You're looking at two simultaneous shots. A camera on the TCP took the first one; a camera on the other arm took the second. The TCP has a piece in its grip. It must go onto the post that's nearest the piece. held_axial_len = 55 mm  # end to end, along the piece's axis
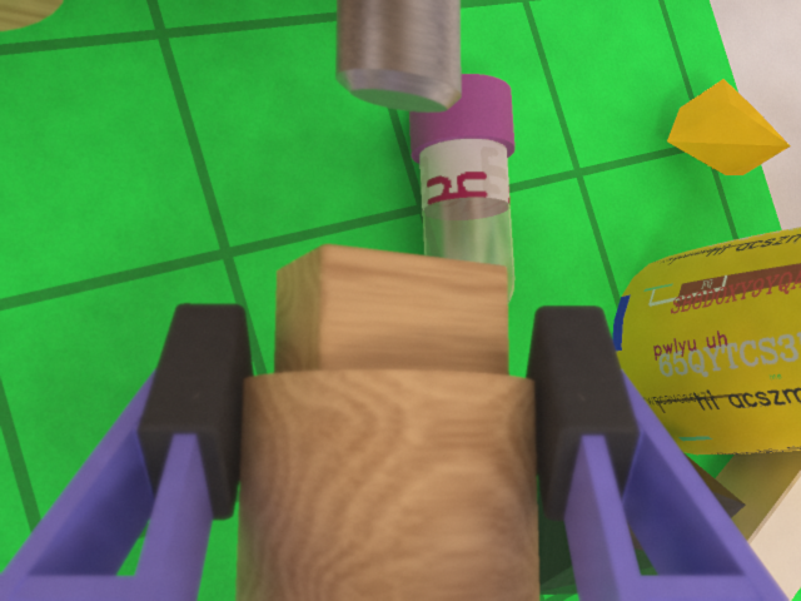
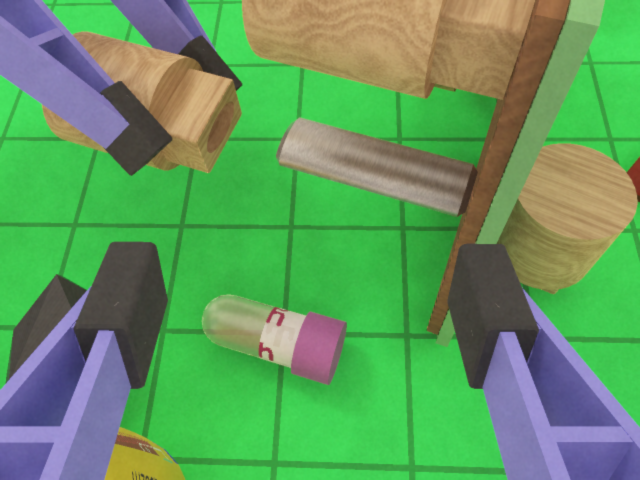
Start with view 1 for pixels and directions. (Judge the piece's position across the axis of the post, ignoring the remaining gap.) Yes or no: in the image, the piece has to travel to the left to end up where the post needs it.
No
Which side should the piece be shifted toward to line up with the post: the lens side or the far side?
the lens side
